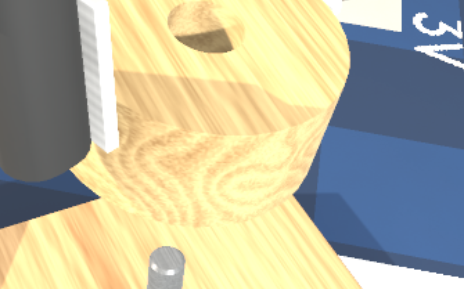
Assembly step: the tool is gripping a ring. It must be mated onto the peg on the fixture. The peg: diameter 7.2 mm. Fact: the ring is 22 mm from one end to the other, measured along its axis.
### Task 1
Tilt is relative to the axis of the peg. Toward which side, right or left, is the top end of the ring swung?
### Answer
right
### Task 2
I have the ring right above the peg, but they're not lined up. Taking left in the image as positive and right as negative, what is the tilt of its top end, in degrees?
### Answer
-6°
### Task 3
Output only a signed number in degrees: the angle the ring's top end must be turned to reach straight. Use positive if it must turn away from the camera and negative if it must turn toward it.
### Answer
2
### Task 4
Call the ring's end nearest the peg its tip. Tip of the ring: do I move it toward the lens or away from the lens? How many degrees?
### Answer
Toward the lens, 2°
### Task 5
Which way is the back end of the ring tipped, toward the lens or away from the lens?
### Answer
Toward the lens
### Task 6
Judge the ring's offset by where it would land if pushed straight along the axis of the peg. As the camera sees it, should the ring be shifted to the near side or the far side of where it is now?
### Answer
the near side
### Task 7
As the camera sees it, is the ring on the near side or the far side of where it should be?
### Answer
the far side
